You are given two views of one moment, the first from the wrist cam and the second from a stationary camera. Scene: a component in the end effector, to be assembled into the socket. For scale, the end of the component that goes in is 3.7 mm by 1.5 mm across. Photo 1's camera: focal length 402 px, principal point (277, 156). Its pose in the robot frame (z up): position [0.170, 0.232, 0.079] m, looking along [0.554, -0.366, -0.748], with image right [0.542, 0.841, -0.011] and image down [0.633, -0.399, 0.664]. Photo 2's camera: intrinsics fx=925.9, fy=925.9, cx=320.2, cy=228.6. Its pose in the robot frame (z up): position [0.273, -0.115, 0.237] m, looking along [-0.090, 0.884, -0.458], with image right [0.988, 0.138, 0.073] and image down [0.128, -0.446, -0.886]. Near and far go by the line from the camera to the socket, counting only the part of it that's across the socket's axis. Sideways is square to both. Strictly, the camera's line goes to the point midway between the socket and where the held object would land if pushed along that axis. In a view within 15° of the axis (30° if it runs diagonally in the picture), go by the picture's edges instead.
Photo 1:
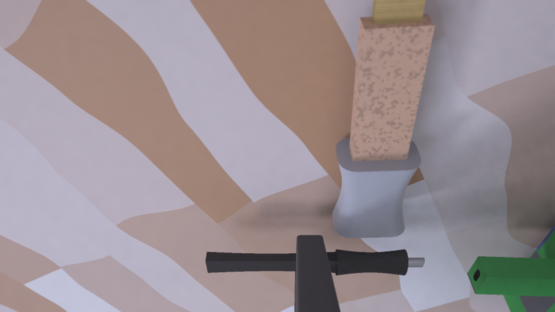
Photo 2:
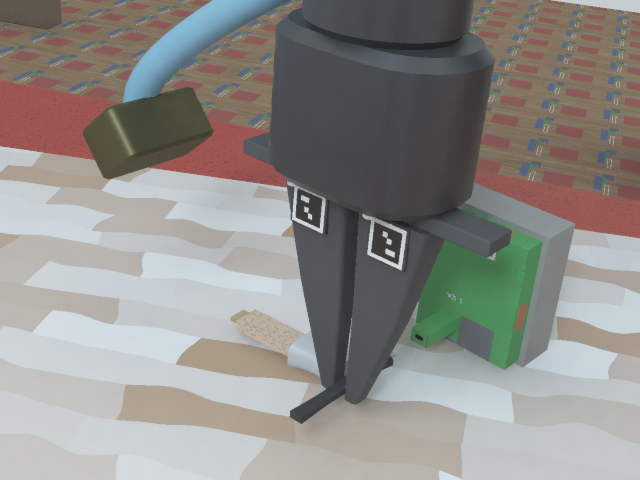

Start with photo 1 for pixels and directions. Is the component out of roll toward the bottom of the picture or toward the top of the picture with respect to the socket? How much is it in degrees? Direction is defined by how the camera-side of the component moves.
0°
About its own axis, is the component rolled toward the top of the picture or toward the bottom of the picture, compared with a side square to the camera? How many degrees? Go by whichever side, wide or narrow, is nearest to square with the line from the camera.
Unclear from this view: probably between 41° up and 6° up. A closer look or another angle would help.
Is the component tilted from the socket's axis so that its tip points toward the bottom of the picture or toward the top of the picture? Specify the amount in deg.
Up, 2°
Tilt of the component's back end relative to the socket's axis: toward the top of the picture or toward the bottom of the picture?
Down
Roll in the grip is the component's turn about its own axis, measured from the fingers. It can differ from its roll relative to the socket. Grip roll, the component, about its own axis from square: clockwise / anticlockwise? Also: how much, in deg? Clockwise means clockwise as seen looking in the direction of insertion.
0°
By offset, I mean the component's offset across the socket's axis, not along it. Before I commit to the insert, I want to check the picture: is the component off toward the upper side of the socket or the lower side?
It's off toward the upper side in the picture.
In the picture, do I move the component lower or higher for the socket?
Move it lower in the picture.
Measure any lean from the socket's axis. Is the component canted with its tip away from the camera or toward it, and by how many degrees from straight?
Tip toward the camera, 2°
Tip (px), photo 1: (423, 262)
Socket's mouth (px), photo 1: (476, 275)
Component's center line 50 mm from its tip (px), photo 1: (247, 262)
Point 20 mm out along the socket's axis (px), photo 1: (406, 272)
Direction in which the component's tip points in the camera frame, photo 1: [1.00, 0.00, 0.00]
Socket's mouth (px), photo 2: (419, 337)
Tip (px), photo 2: (393, 353)
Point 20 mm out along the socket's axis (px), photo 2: (389, 355)
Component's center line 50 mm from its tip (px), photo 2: (315, 404)
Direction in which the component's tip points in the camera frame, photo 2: [0.65, -0.30, 0.70]
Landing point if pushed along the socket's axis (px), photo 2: (415, 340)
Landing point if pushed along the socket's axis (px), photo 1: (476, 264)
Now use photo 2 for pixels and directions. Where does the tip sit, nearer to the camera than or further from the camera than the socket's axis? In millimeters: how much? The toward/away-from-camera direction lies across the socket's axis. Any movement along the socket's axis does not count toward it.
Further, 3 mm
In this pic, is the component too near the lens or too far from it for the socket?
Too far
